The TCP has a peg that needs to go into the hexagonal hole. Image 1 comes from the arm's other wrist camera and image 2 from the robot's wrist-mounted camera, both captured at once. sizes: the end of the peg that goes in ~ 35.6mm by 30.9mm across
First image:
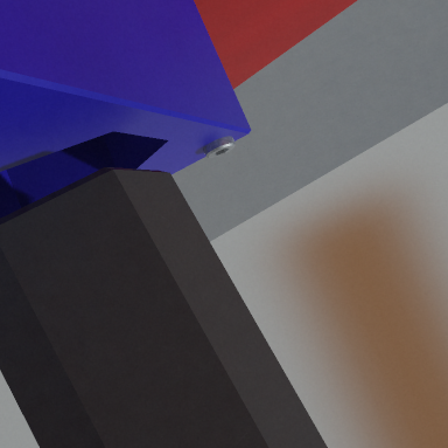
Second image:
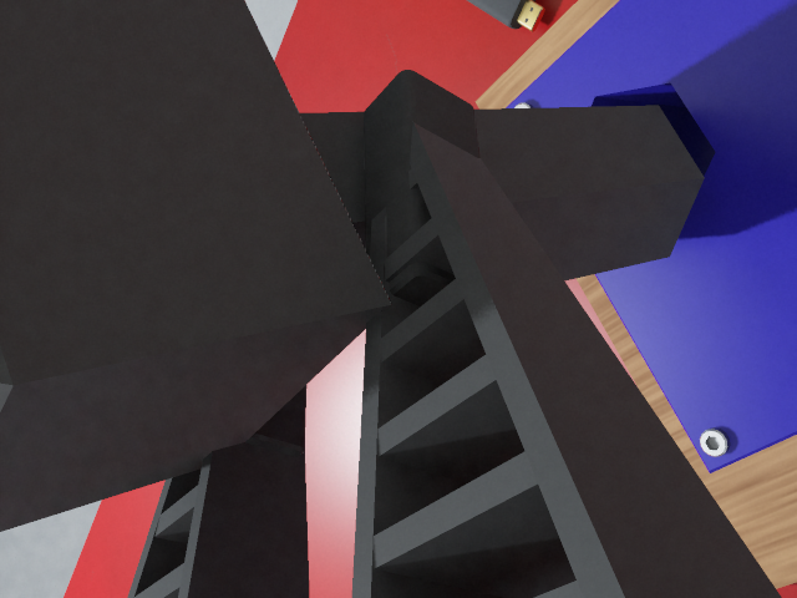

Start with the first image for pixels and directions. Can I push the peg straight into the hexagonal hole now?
Not yet. Swing the peg's tail end 6° left and 3° to the far side, pivoting on its tip. Shift the peg 2 mm right and 5 mm to the far side. Then guide it straight in.
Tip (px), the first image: [63, 218]
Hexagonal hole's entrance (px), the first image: [65, 178]
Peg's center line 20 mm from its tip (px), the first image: [124, 330]
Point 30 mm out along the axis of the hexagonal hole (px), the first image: [133, 348]
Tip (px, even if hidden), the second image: [630, 185]
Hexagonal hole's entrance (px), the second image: [635, 161]
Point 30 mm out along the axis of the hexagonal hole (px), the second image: [562, 160]
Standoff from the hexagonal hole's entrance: 7 mm
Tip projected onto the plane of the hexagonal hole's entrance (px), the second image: [646, 184]
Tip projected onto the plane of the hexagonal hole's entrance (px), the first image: [47, 175]
